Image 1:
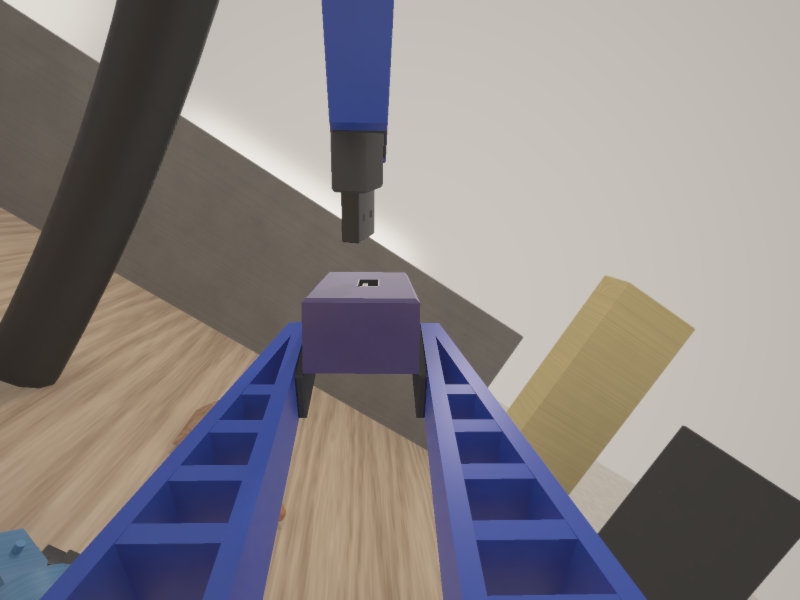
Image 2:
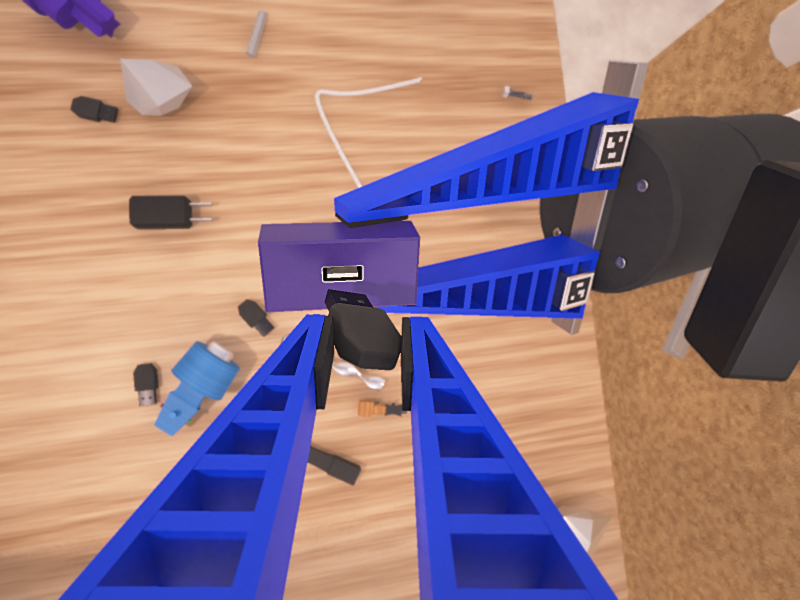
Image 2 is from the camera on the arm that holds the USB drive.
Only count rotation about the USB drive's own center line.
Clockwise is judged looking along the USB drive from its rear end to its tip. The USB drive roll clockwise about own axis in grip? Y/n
yes

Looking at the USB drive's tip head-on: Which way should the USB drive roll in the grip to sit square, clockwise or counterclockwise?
clockwise
